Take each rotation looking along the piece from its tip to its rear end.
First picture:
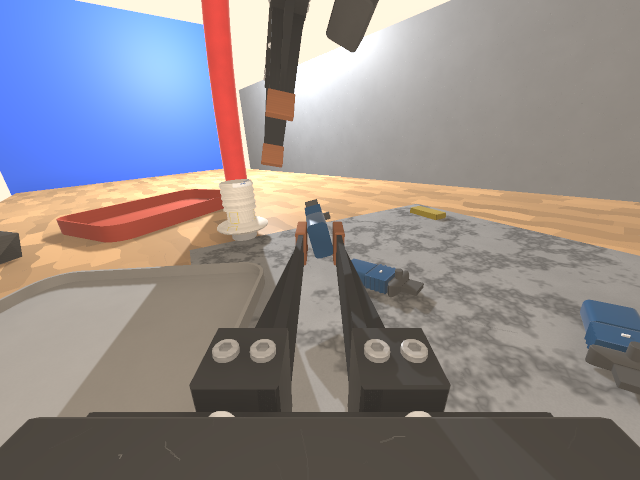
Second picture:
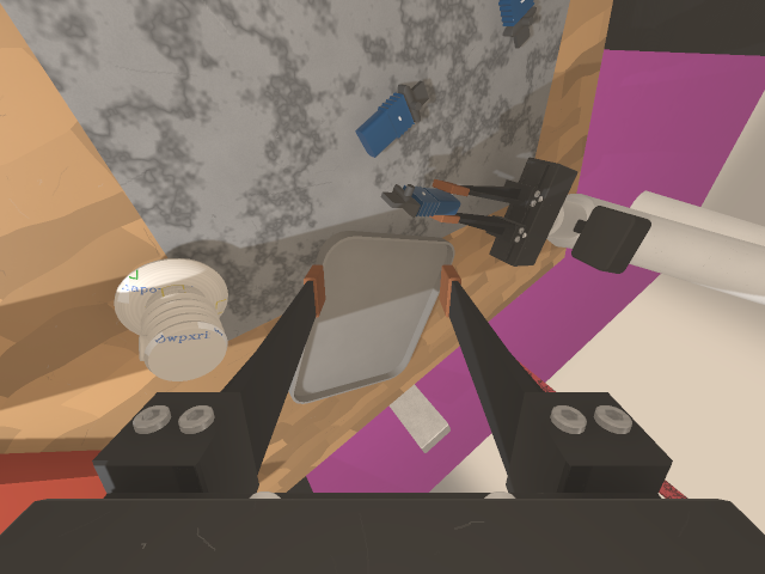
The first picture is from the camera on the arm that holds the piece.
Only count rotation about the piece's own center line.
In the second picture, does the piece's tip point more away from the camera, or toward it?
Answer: Toward
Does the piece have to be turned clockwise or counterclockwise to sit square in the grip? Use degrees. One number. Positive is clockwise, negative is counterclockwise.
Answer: -14.7
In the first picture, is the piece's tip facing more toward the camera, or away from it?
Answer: Away
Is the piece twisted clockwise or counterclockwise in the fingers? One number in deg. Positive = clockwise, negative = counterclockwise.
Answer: +14.7
